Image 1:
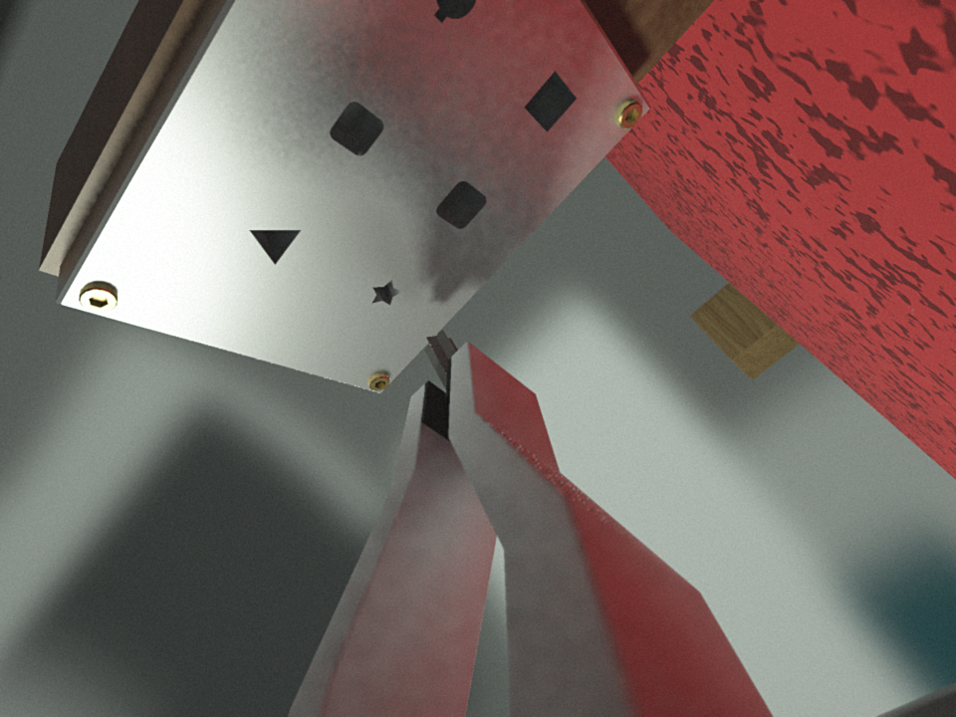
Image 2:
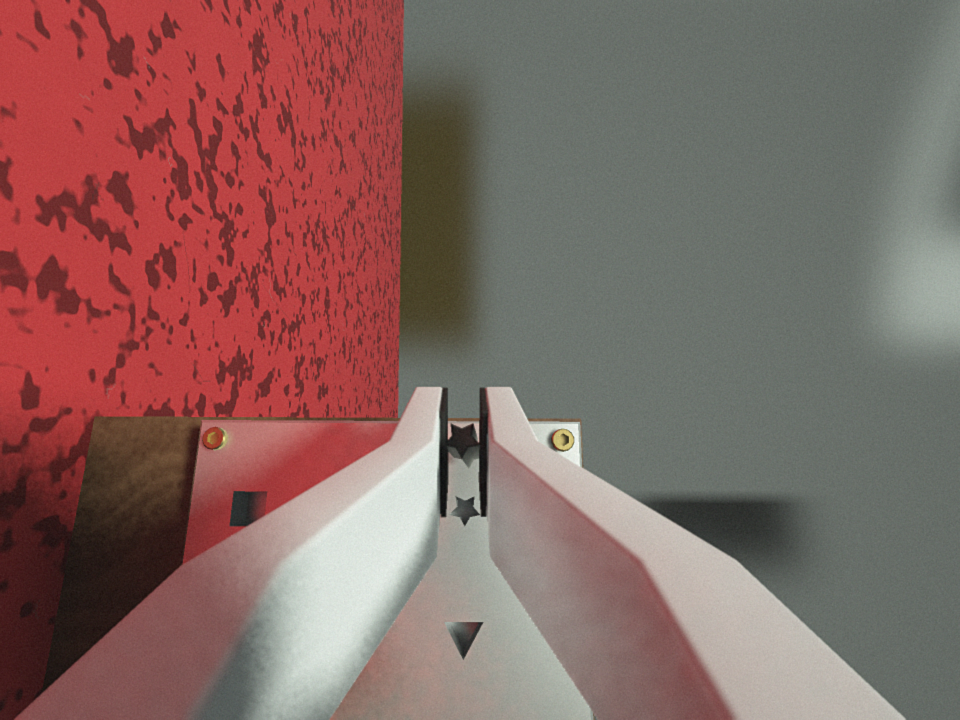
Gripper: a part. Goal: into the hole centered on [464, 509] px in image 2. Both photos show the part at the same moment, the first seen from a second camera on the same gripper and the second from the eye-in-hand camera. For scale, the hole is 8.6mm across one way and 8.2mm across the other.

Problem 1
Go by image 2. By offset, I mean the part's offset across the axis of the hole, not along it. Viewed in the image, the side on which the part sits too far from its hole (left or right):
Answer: Right

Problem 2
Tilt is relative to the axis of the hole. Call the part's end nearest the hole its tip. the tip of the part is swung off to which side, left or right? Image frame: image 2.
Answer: right

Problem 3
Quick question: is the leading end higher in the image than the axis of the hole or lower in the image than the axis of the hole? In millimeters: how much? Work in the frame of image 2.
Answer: 14.7 mm higher

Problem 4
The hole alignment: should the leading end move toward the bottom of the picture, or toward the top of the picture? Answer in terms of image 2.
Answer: down

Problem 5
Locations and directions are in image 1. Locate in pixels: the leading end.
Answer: (436, 340)

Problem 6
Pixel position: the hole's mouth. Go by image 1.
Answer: (385, 293)

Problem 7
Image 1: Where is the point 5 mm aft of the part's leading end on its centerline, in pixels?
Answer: (443, 352)

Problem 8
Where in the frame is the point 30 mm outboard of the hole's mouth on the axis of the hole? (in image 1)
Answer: (424, 377)

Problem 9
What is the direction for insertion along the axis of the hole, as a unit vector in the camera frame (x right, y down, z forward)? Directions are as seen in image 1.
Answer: [-0.40, -0.70, 0.59]

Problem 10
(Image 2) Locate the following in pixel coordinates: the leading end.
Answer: (468, 452)

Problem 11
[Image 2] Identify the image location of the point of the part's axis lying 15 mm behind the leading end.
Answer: (465, 446)

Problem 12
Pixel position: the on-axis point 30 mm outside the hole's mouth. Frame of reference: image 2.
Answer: (462, 512)

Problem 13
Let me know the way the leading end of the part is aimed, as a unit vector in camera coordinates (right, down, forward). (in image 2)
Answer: [0.03, 0.27, 0.96]

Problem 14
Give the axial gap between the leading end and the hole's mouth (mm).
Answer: 10.5

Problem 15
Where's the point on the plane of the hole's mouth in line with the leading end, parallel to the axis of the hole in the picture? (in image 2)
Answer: (469, 455)

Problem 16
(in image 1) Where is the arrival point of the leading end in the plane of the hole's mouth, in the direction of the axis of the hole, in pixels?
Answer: (423, 314)

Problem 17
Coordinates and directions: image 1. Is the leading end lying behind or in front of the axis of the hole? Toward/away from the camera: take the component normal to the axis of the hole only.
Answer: behind

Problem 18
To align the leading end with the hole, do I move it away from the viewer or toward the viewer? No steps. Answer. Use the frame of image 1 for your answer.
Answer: toward
